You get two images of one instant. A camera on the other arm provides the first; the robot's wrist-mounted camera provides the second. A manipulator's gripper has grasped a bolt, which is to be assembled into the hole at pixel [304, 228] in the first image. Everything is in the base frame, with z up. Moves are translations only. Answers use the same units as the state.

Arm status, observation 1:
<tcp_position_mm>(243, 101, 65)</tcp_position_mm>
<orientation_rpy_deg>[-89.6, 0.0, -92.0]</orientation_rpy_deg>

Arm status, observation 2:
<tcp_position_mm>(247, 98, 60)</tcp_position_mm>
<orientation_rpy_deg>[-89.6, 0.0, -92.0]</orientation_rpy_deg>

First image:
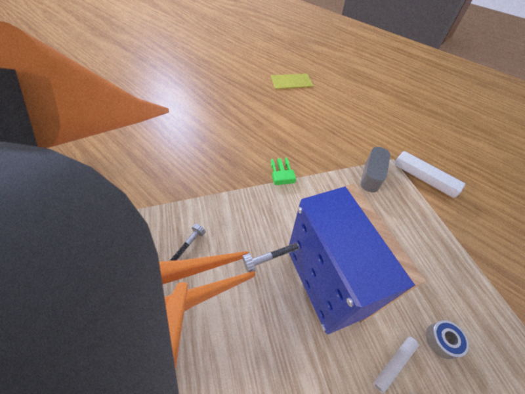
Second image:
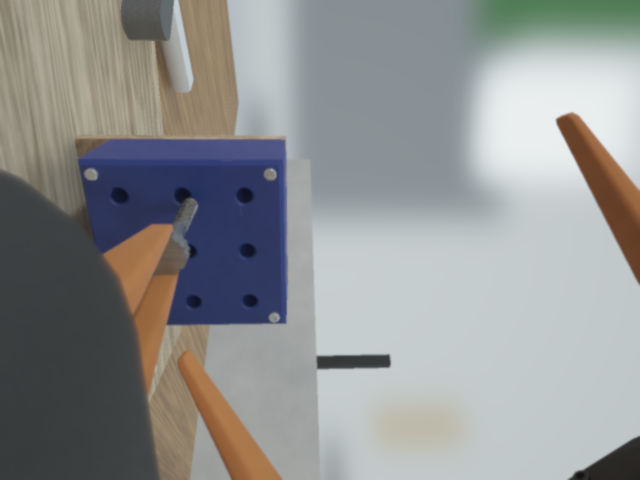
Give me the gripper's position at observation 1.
(243, 101, 65)

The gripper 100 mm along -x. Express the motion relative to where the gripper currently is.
(-100, 0, 0)

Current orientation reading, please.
[-89.6, 0.0, -92.0]
